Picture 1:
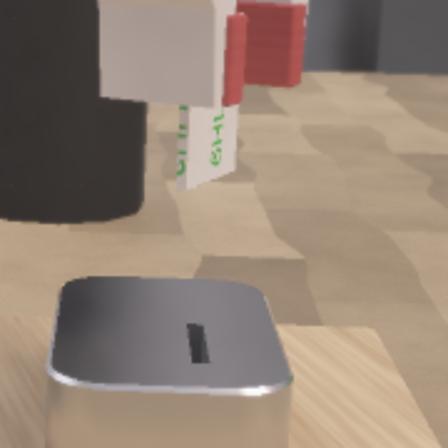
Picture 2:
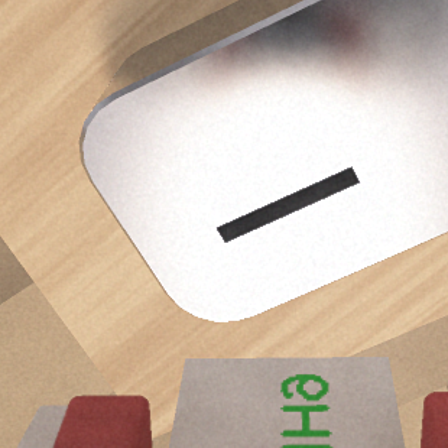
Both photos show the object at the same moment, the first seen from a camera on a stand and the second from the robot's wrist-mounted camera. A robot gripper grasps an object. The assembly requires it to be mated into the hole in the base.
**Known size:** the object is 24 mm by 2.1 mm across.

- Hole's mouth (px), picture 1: (197, 342)
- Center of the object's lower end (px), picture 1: (206, 180)
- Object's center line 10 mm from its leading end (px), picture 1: (208, 130)
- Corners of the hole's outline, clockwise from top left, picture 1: (186, 323), (203, 324), (210, 363), (192, 363)
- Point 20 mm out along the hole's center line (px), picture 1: (202, 248)
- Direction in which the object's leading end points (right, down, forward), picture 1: [-0.03, 0.96, 0.27]
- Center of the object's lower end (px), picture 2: (287, 363)
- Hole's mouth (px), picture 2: (287, 205)
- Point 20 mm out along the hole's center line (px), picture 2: (287, 285)
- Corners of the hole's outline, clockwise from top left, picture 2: (215, 227), (352, 165), (361, 182), (225, 243)
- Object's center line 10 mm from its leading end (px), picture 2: (287, 437)
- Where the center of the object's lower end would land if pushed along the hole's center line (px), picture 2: (287, 205)
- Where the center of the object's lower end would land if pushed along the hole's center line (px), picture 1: (197, 342)
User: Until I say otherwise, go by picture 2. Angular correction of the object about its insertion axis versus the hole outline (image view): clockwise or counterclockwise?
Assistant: counterclockwise
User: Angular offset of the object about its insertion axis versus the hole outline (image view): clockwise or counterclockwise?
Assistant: clockwise
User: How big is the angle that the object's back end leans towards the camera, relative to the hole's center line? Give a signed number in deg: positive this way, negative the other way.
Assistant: 0.0
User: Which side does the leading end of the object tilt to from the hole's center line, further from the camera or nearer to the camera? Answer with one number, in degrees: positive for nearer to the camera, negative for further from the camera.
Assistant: 0.0
